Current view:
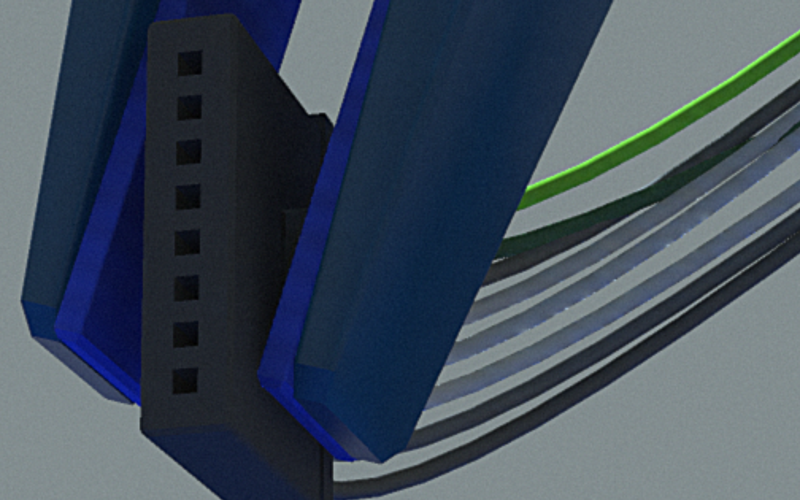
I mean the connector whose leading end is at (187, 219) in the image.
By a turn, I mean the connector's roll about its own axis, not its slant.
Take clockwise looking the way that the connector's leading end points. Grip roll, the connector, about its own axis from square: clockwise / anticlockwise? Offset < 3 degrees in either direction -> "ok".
clockwise
